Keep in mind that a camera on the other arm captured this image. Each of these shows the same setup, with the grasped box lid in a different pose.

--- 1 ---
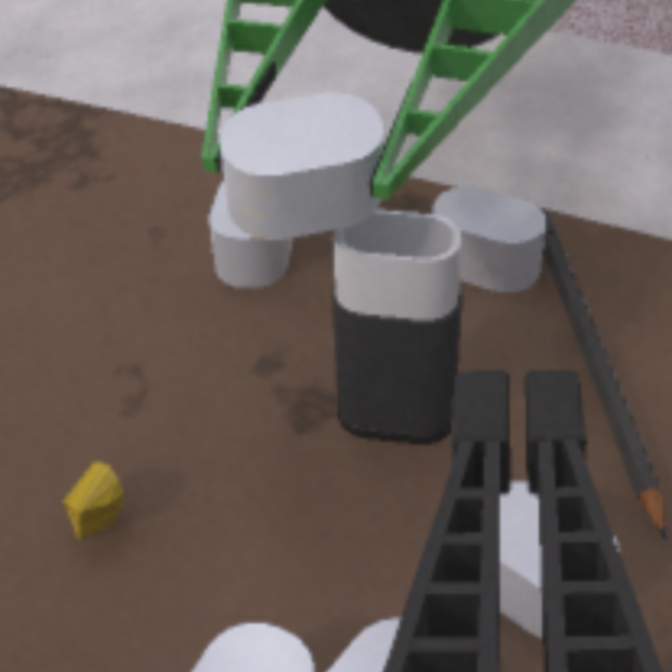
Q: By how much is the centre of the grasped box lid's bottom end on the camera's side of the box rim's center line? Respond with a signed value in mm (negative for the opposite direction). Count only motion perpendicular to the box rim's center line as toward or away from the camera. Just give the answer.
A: -4

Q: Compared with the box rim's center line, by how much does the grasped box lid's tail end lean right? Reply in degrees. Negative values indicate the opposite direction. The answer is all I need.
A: 1.2

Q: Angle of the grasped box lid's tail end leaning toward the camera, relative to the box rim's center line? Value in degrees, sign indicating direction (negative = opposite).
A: 9.9

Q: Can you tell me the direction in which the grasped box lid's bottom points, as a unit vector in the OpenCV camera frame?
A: [-0.08, 0.64, 0.76]

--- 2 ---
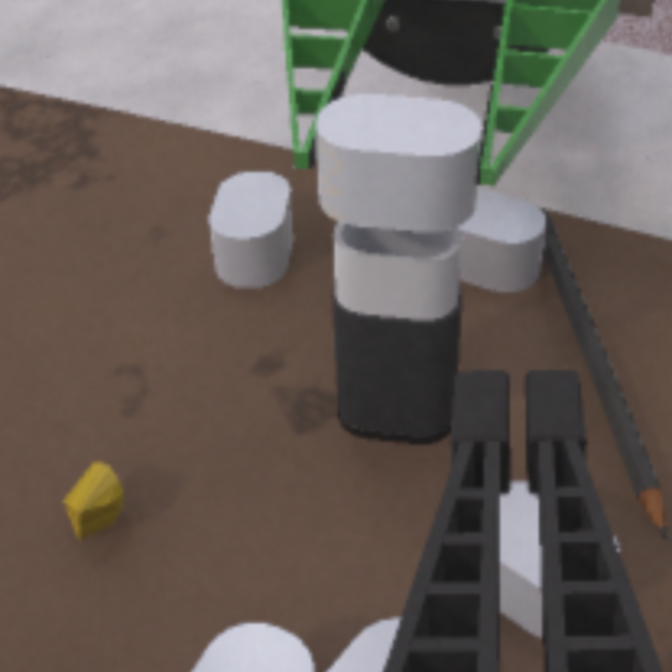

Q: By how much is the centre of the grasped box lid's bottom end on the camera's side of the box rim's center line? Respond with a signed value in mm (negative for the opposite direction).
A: 0

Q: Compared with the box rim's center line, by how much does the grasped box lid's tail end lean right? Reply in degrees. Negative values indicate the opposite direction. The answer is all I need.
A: 0.0

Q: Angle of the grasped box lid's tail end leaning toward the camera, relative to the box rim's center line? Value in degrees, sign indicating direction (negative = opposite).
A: 0.0

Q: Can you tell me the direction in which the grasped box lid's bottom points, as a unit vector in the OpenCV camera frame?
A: [-0.05, 0.76, 0.65]

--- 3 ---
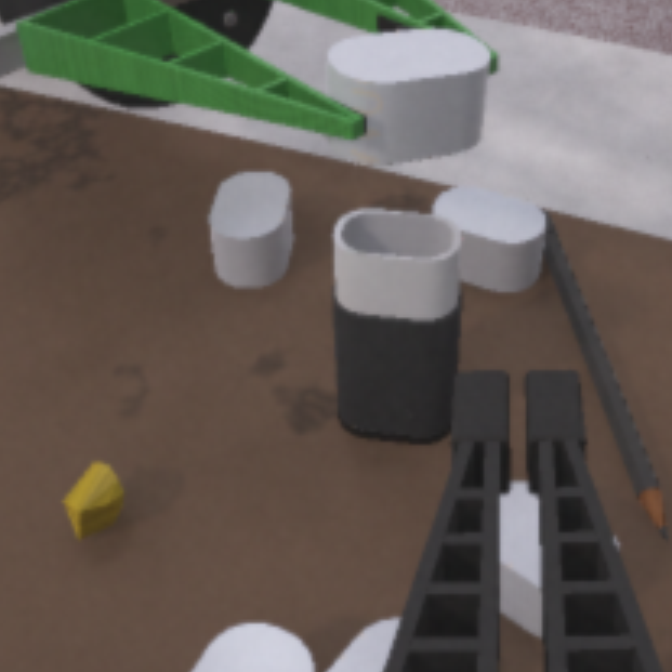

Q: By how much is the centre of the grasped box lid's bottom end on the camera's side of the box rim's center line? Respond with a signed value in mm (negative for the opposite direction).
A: -8

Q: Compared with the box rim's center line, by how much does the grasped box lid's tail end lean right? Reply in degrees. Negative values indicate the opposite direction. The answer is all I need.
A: 2.2

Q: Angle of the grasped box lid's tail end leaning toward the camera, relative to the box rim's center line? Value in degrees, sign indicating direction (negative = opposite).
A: -2.2

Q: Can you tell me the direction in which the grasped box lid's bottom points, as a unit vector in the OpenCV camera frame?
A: [-0.08, 0.78, 0.62]

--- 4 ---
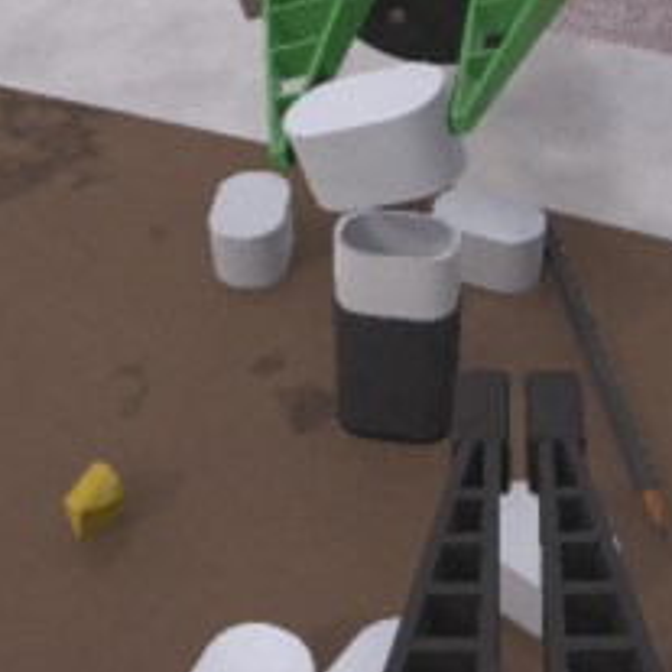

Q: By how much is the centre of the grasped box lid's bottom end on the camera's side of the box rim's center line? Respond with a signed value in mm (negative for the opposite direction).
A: 2

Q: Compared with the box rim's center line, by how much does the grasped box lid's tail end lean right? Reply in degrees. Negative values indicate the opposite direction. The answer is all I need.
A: -18.3

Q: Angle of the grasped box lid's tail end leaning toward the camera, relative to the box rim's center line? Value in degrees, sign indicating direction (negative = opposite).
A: -2.4

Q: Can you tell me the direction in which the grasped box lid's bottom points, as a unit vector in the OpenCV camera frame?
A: [0.27, 0.75, 0.60]

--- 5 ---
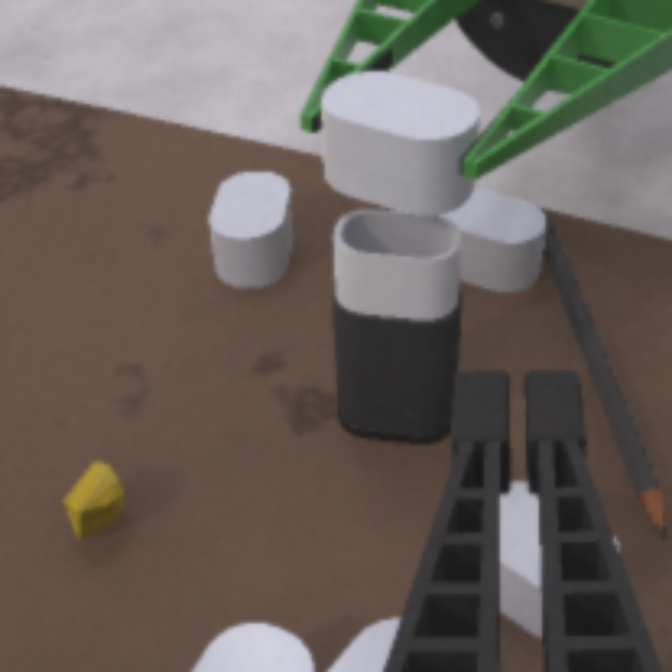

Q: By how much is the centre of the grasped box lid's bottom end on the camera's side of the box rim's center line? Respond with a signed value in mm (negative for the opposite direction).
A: -7

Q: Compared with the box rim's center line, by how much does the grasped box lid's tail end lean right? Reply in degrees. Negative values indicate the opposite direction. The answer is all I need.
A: 0.0

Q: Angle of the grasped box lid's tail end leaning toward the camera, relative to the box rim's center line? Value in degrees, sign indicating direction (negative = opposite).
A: 0.0

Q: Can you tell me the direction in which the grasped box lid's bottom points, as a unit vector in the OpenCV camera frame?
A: [-0.05, 0.76, 0.65]

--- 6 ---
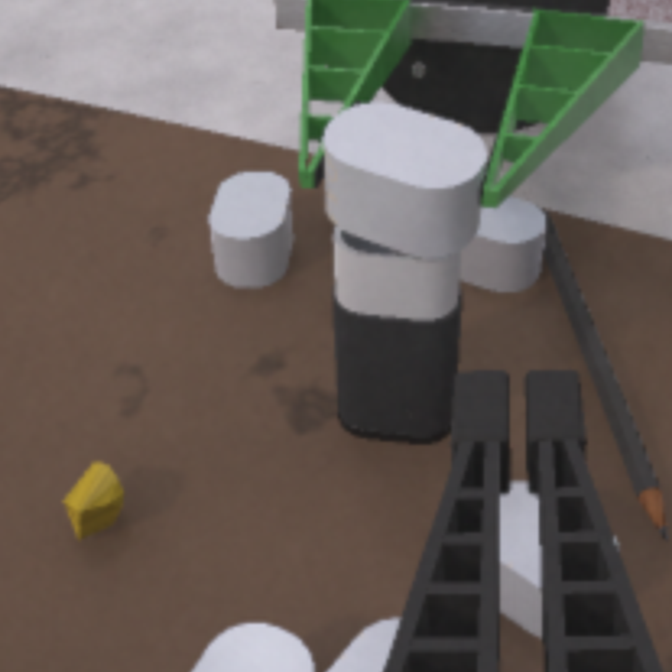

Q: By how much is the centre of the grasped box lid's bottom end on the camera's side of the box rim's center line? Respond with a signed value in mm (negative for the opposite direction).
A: 2

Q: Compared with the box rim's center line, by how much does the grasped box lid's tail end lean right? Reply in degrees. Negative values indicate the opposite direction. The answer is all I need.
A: 0.6

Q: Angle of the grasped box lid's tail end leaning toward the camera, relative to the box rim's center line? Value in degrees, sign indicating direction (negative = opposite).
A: 5.7

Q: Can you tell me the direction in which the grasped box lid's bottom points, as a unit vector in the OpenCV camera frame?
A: [-0.06, 0.69, 0.72]

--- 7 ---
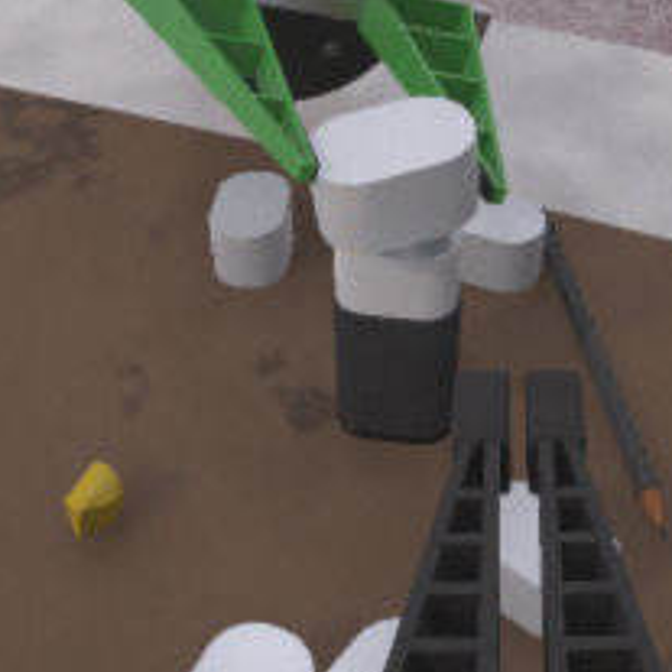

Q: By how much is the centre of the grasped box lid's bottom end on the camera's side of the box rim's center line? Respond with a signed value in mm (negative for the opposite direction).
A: 8

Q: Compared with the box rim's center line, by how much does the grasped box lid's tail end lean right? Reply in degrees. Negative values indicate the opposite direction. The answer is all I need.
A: -5.7

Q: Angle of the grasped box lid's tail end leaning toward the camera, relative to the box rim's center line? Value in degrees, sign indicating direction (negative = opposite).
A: 6.2

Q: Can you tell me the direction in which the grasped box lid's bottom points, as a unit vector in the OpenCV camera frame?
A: [0.05, 0.68, 0.73]
